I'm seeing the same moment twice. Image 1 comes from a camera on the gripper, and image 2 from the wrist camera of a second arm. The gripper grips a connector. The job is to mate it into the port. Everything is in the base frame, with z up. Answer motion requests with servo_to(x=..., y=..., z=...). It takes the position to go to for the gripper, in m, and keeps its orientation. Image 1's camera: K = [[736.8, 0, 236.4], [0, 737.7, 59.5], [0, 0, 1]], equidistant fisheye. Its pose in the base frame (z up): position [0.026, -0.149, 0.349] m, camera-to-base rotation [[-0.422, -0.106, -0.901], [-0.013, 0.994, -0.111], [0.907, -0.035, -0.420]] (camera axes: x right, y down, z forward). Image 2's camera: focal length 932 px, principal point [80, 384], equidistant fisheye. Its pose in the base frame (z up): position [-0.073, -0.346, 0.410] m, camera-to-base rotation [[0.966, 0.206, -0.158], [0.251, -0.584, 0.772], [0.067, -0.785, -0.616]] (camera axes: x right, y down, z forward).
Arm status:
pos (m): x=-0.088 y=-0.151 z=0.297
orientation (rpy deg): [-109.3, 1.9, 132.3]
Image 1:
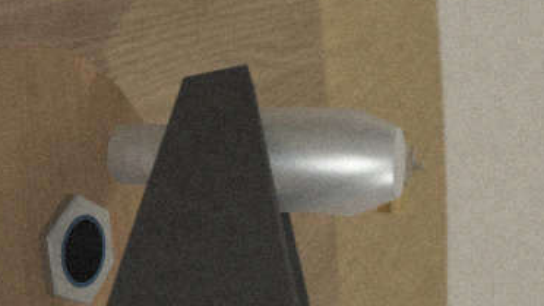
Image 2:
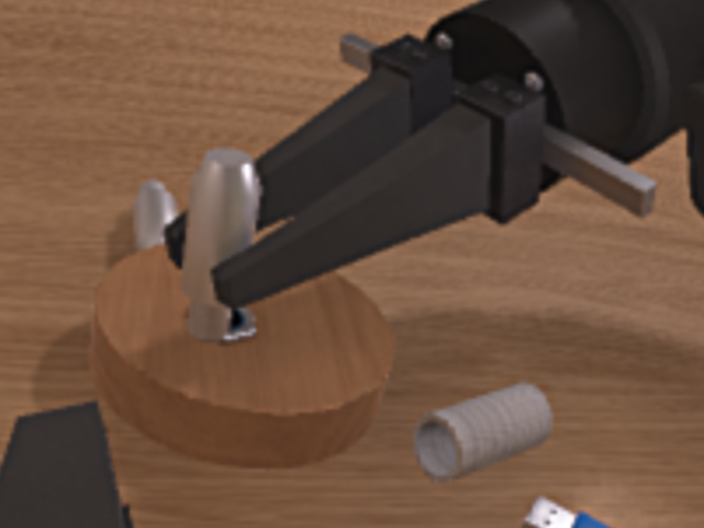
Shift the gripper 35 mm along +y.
servo_to(x=-0.088, y=-0.116, z=0.297)
